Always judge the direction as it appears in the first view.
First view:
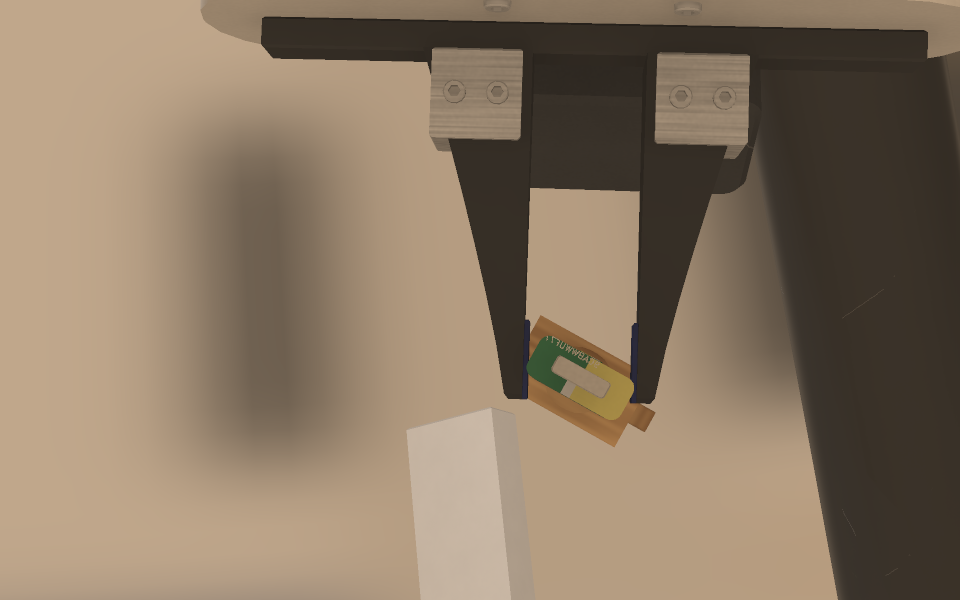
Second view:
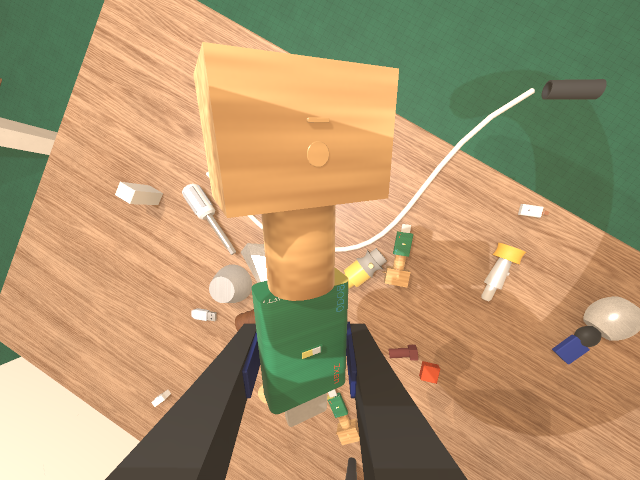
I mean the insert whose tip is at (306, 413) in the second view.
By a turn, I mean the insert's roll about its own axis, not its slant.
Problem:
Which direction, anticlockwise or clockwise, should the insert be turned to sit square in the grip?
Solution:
Anticlockwise

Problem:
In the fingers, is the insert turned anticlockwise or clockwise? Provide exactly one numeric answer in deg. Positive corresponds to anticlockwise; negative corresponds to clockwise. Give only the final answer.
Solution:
-27.3

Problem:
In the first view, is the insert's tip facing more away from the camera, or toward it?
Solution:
Toward
